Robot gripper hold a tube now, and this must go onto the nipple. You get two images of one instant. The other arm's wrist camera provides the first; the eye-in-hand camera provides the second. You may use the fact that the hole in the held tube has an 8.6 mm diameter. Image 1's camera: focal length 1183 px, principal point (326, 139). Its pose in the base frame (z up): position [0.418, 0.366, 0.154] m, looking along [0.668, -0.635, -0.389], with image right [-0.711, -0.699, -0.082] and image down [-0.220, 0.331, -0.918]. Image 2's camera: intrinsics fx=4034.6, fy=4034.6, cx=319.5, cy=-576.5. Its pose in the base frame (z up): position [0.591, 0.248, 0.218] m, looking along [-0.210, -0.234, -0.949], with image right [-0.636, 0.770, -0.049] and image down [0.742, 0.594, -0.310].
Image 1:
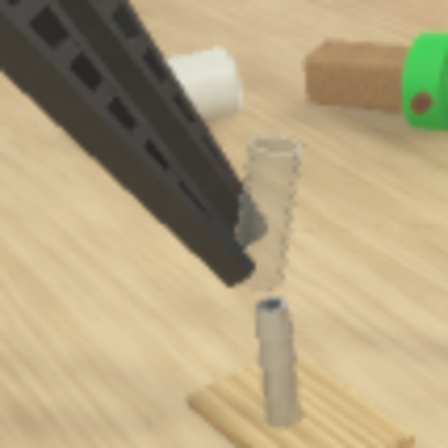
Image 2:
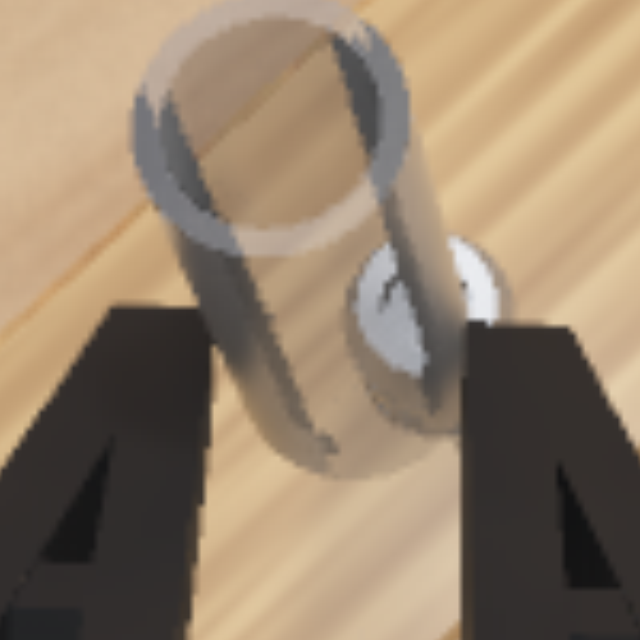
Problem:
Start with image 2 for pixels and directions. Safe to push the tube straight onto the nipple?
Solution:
No. Swing the tube's tail end 4 degrees right and 13 degrees toward the bottom of the picture, pivoting on its leading end. Shift the tube 3.0 mm right and 2.9 mm toward the top of the picture. Then push it straight on.
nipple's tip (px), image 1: (271, 304)
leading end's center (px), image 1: (257, 279)
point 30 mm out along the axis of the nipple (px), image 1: (255, 168)
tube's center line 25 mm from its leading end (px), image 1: (273, 164)
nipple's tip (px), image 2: (426, 303)
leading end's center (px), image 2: (357, 361)
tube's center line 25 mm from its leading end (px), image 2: (284, 160)
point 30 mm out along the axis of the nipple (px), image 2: (407, 223)
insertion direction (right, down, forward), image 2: [0.05, 0.31, 0.95]
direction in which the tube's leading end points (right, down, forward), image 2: [0.12, 0.51, 0.85]
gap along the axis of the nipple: 4.1 mm
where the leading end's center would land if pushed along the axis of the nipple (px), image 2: (361, 369)
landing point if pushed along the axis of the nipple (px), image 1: (259, 297)
